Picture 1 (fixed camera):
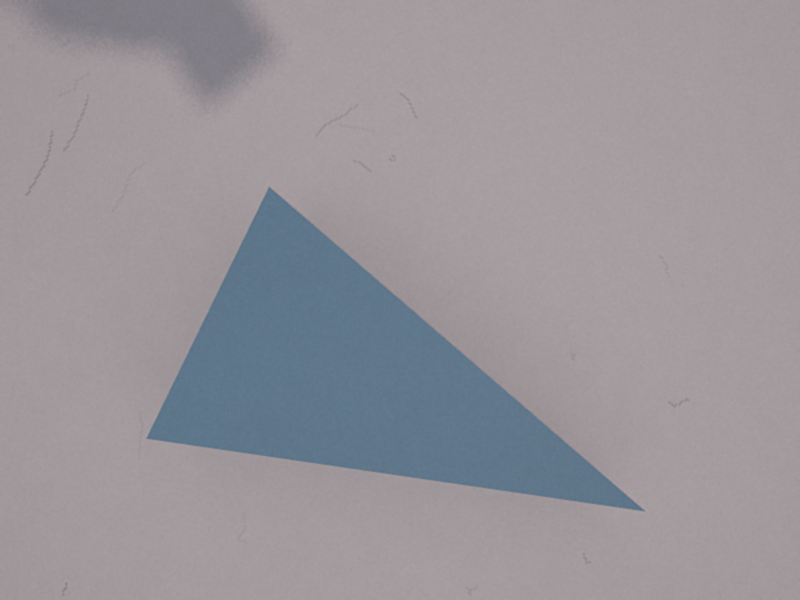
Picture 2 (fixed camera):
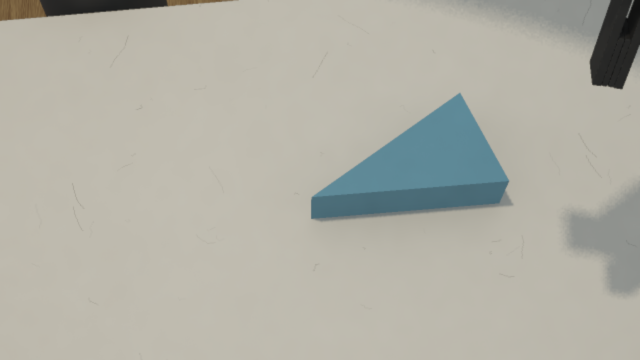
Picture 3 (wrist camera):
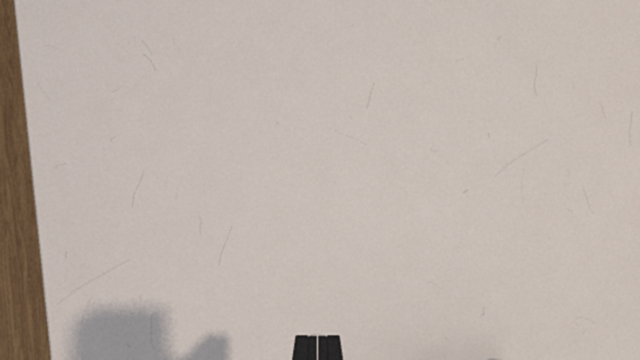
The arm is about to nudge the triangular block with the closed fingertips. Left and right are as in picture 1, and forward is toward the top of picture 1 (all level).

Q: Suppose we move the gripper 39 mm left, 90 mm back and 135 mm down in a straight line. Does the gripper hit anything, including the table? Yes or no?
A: No
